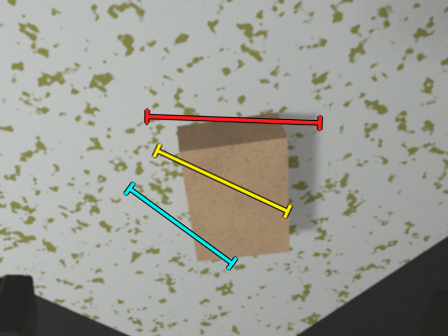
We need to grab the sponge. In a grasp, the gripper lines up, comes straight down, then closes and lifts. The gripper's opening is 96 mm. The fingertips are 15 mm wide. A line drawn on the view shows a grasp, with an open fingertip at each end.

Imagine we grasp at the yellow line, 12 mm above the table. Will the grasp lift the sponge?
No.
